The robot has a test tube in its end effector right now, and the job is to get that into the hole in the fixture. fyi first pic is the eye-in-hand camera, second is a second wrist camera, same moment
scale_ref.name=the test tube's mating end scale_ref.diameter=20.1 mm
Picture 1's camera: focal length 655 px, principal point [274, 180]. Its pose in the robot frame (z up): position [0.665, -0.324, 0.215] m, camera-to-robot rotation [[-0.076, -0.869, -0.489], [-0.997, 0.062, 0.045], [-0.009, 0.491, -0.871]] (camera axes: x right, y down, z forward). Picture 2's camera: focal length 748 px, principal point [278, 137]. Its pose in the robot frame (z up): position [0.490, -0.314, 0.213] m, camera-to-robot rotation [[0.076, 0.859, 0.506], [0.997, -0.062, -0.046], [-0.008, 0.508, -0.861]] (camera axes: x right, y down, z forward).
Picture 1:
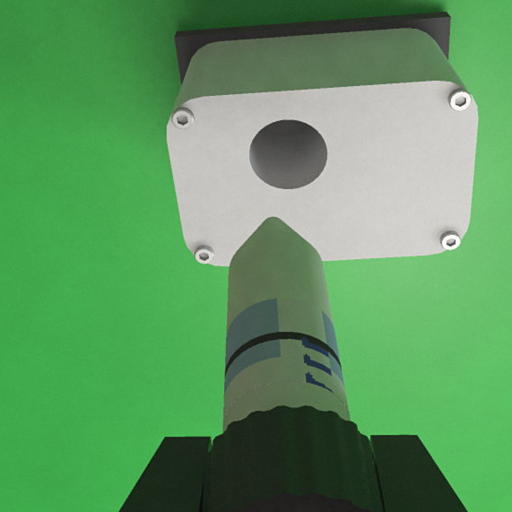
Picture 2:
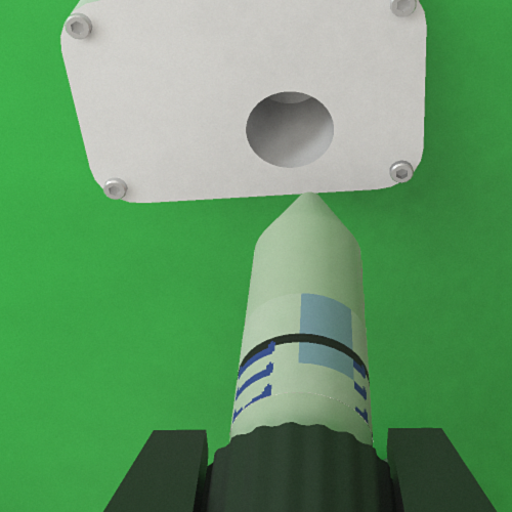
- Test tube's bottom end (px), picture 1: [272, 225]
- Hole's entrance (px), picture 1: [288, 155]
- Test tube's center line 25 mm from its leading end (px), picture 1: [277, 293]
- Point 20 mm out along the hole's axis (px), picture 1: [289, 192]
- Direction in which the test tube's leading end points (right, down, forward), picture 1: [-0.04, -0.49, 0.87]
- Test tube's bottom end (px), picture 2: [309, 201]
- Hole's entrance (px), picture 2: [289, 130]
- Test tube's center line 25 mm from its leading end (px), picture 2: [306, 283]
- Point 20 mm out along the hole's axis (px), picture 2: [290, 175]
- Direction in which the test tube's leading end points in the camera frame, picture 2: [0.06, -0.51, 0.86]
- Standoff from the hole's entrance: 32.6 mm
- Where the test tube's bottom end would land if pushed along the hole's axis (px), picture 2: [305, 124]
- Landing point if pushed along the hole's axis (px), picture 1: [274, 161]
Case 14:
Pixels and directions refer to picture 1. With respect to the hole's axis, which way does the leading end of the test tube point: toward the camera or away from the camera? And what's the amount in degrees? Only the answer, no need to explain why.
0 degrees
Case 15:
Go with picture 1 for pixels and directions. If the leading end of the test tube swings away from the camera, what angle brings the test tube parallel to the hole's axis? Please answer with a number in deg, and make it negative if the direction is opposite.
0
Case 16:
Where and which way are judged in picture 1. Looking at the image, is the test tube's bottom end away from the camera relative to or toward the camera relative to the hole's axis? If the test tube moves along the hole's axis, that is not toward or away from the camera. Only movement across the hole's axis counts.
Away
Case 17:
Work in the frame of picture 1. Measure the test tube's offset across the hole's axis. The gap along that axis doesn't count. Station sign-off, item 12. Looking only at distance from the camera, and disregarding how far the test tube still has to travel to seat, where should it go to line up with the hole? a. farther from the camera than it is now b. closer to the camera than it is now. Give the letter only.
b
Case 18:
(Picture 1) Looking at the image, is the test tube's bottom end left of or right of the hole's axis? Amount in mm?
3.9 mm left
